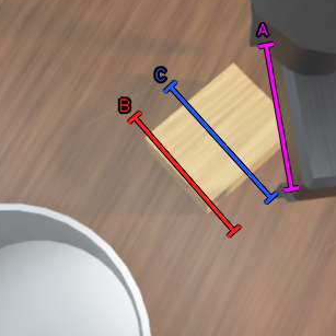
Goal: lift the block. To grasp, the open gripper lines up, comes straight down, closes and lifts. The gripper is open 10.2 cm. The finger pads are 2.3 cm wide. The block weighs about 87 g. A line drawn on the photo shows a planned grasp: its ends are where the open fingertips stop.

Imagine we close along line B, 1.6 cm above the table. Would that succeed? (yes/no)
yes
